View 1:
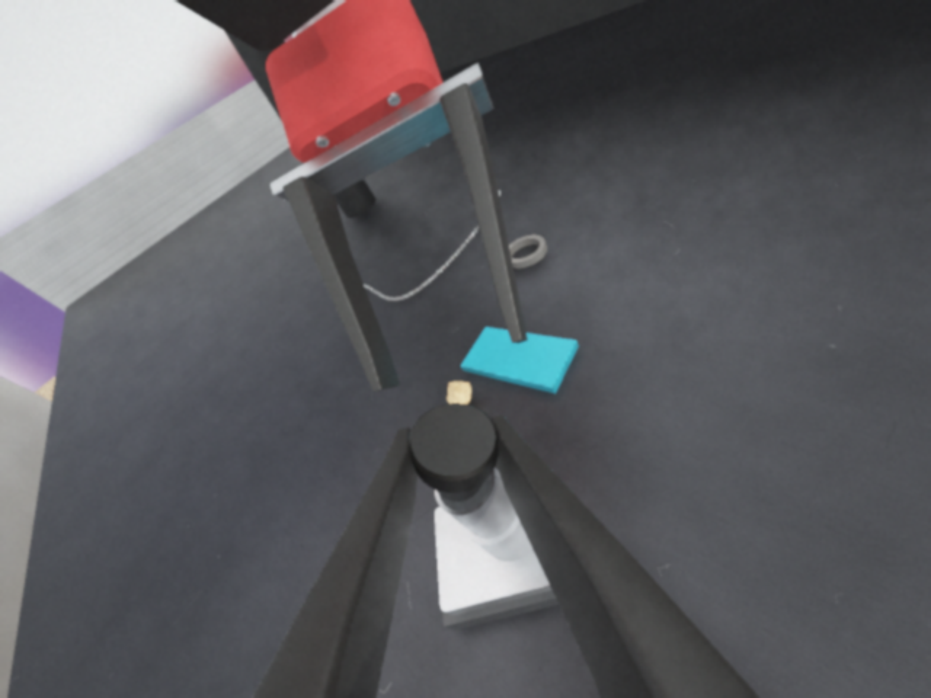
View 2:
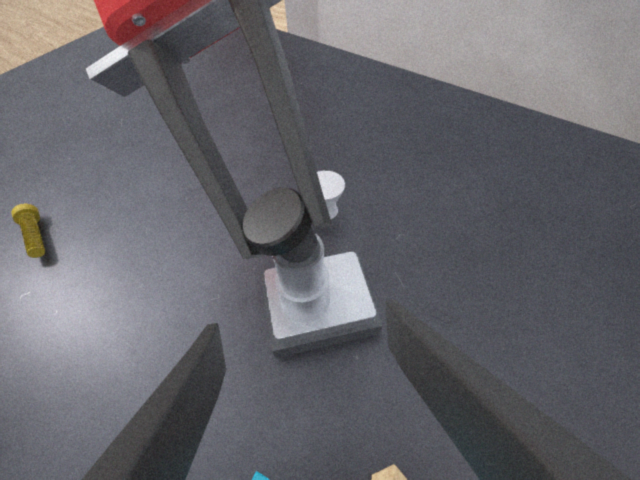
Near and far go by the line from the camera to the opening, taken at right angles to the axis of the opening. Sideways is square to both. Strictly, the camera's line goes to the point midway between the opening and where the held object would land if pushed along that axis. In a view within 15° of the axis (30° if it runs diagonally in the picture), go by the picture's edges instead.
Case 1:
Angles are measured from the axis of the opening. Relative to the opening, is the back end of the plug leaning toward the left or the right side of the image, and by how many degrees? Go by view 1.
Toward the right side, 17 degrees

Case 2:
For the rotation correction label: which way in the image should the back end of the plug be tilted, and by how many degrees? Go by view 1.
Left, 17°

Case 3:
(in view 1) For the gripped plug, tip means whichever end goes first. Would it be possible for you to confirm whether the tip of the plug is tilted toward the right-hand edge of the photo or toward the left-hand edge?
It is tilted toward the left-hand edge.

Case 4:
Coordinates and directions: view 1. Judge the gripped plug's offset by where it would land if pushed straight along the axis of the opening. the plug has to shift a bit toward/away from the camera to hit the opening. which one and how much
toward, 0.8 mm

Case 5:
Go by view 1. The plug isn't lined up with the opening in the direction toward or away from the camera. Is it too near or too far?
Too far

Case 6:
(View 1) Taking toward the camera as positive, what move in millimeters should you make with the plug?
0.8 mm
